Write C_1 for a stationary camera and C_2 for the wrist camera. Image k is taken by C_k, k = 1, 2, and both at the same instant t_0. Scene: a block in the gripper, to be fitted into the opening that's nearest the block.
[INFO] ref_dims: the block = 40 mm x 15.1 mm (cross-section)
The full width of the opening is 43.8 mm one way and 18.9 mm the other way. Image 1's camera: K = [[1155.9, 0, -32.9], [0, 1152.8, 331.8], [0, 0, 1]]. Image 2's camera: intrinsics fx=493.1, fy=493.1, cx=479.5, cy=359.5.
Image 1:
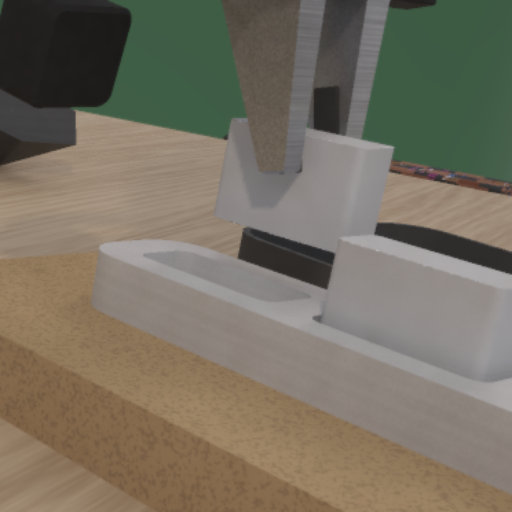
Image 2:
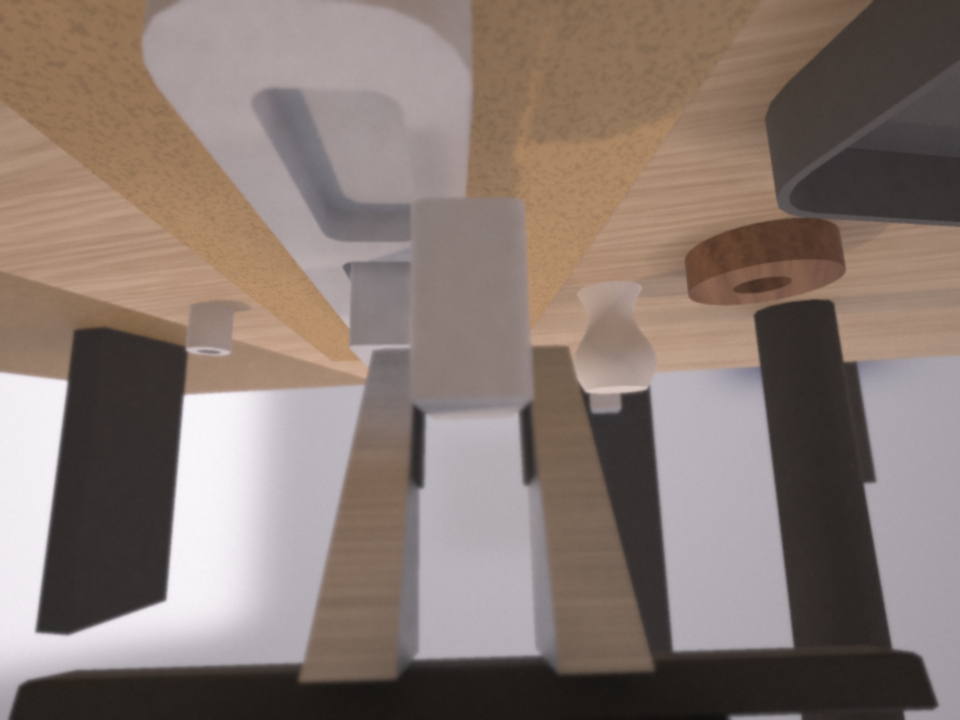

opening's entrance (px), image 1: (223, 274)
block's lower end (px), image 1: (289, 232)
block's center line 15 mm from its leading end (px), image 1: (301, 175)
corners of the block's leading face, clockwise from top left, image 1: (209, 215), (244, 212), (374, 250), (339, 254)
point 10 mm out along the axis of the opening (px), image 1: (231, 236)
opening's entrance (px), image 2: (354, 185)
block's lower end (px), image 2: (469, 257)
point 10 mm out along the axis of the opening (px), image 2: (353, 243)
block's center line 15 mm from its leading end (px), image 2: (470, 344)
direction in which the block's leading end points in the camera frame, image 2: [-0.02, -0.98, 0.18]
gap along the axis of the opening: 10.9 mm
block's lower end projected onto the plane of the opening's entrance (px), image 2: (467, 197)
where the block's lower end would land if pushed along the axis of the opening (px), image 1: (280, 273)

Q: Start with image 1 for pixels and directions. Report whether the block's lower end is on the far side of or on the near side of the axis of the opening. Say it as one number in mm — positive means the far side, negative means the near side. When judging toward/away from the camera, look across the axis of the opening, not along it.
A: 12.7

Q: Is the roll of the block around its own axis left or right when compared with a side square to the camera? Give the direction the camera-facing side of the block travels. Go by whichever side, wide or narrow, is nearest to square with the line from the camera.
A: left

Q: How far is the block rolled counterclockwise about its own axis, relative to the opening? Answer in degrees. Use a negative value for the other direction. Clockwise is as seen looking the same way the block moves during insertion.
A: 3

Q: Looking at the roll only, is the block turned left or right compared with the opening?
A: right

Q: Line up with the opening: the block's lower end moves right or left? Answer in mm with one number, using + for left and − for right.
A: 13.9

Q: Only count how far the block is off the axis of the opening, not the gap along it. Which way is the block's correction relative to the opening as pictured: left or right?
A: Left
